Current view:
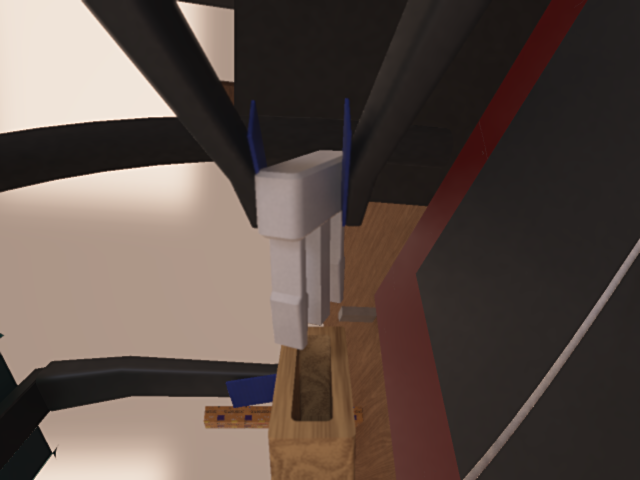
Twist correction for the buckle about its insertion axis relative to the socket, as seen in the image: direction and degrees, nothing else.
counterclockwise 23.2°
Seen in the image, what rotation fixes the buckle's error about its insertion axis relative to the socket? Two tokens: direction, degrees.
anticlockwise 23.2
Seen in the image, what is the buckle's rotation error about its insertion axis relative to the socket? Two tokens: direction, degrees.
clockwise 23.2
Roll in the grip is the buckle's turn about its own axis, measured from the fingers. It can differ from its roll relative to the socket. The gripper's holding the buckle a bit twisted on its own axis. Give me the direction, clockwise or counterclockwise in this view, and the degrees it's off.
Clockwise, 23.2°
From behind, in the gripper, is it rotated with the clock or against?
with
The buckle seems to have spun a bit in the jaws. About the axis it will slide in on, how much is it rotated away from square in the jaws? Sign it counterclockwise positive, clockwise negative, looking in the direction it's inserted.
-23.2°
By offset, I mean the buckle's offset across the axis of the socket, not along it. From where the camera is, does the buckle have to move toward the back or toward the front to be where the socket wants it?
front
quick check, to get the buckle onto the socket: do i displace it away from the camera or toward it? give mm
toward the camera, 15 mm
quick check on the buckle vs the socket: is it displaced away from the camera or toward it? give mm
away from the camera, 15 mm
